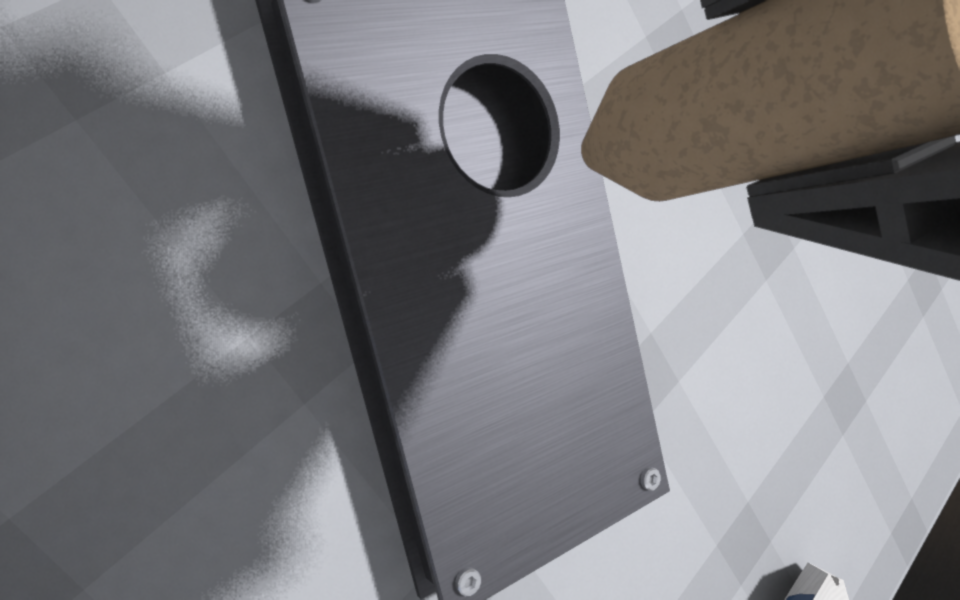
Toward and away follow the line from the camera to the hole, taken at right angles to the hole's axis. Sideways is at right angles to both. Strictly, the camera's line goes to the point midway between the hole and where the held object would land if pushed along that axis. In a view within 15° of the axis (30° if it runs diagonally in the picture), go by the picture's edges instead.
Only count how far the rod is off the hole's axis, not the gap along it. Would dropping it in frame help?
No
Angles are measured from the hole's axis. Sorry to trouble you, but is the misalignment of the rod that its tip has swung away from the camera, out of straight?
No
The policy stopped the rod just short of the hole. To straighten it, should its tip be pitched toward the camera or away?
Its tip should be pitched away from the camera.
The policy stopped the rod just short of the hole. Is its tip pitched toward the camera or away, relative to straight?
Its tip is pitched toward the camera.
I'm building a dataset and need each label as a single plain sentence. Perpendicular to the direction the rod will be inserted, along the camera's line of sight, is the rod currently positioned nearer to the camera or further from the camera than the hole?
It is positioned further from the camera.
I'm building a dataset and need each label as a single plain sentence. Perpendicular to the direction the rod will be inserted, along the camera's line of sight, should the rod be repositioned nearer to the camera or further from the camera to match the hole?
It should be repositioned nearer to the camera.
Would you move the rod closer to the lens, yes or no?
Yes
